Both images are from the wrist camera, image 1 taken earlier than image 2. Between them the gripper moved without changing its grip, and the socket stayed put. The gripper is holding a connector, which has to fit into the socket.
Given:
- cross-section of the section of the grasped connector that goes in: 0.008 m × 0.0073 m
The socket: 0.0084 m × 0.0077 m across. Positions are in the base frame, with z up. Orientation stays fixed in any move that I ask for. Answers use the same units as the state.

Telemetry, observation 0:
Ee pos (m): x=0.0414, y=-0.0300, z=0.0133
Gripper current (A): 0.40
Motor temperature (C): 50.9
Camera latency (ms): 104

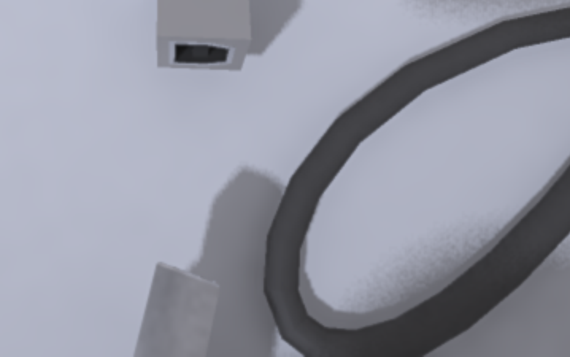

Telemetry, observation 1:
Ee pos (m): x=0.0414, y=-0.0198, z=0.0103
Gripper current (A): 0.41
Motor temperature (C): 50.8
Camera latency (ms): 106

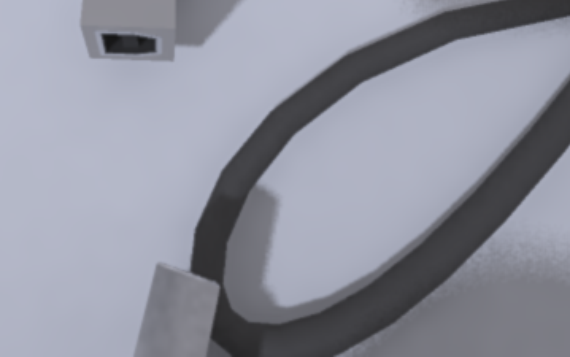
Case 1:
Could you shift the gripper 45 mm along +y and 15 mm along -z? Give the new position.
x=0.0414, y=0.0252, z=-0.0047

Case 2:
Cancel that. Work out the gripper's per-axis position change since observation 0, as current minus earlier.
x=0.0000, y=0.0102, z=-0.0030

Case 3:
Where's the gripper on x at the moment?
0.0414
